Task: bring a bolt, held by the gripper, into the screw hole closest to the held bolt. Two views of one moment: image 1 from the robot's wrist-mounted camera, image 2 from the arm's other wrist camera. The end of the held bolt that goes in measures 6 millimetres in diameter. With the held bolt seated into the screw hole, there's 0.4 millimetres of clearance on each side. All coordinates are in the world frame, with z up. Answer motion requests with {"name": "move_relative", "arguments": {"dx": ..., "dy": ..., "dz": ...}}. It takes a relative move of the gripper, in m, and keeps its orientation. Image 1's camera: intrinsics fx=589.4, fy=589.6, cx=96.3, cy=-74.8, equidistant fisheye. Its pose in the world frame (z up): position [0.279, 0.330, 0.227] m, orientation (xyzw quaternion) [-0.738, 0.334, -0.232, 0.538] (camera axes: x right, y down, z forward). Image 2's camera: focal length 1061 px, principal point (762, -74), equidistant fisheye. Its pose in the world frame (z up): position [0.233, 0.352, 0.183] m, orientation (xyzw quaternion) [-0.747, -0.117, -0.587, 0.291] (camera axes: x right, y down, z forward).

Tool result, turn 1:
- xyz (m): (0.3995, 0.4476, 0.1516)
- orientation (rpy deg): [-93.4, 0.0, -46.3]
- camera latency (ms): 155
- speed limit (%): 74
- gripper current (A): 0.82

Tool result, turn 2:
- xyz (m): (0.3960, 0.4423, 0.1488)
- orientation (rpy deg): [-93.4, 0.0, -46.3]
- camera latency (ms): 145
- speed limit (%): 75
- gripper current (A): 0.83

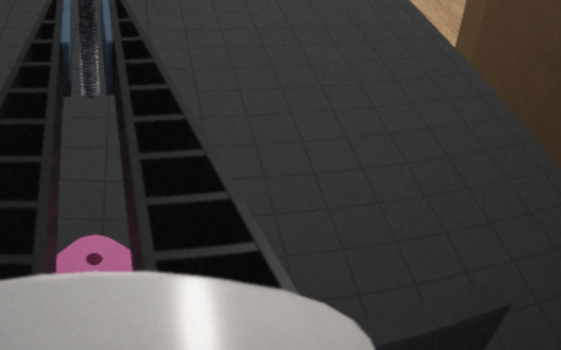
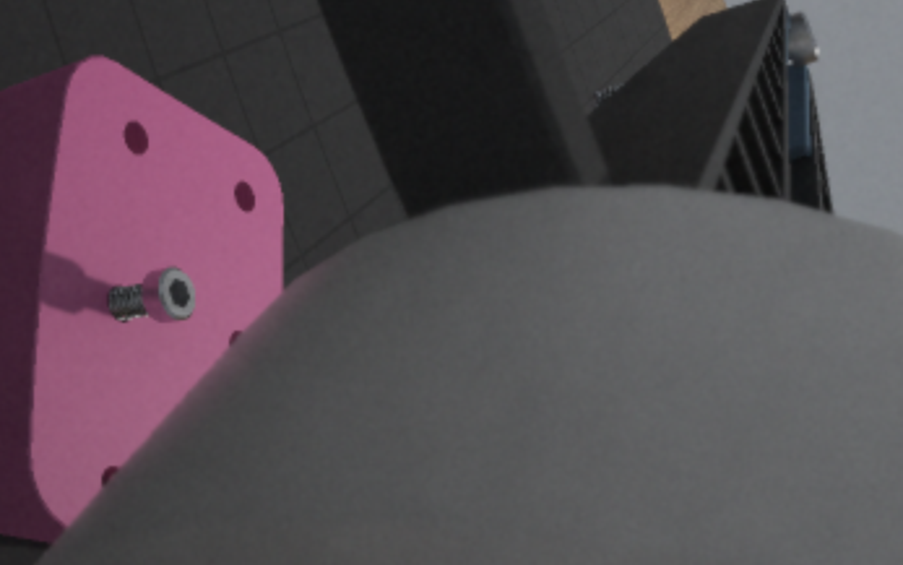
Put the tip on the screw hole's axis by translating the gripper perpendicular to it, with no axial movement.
{"name": "move_relative", "arguments": {"dx": 0.0008, "dy": 0.0014, "dz": 0.0000}}

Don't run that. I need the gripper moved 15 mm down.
{"name": "move_relative", "arguments": {"dx": 0.0000, "dy": 0.0000, "dz": -0.0150}}

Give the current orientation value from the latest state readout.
[-93.4, 0.0, -46.3]
